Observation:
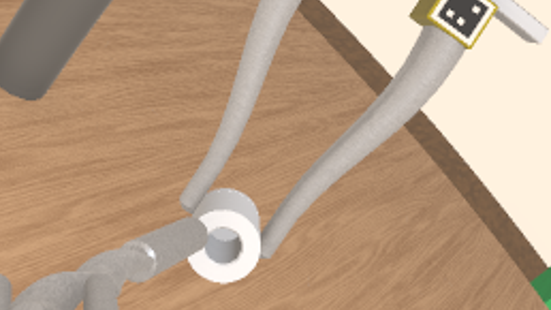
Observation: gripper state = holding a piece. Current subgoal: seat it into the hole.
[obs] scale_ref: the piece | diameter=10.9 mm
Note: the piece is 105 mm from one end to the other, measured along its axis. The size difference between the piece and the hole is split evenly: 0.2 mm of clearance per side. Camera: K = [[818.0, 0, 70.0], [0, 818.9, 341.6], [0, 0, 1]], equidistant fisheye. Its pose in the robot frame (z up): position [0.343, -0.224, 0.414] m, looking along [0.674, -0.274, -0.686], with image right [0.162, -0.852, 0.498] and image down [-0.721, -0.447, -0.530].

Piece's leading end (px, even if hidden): (192, 234)
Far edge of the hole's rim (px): (219, 264)
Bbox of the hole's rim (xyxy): [204, 229, 241, 264]
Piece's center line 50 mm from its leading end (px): (130, 264)
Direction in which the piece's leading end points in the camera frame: [0.44, -0.27, 0.86]
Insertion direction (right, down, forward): [0.21, -0.39, 0.90]
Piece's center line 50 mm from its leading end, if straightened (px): (178, 288)
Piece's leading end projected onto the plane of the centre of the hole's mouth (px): (192, 233)
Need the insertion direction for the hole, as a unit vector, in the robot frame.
[0.92, -0.25, -0.31]
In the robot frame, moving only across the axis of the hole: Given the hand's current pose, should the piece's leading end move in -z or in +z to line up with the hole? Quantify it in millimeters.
+z, 2.7 mm
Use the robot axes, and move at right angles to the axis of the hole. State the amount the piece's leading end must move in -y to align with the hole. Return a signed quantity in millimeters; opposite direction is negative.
9.7
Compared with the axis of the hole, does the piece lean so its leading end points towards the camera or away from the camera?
Away
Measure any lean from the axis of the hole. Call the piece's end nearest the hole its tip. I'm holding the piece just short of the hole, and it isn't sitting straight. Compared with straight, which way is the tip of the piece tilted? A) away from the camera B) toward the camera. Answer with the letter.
A
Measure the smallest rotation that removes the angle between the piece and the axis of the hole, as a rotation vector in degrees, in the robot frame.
[5, 3, 14]
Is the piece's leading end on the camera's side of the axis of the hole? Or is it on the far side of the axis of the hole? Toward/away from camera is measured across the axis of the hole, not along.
Camera's side
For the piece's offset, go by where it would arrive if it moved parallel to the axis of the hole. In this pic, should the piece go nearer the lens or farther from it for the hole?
Farther
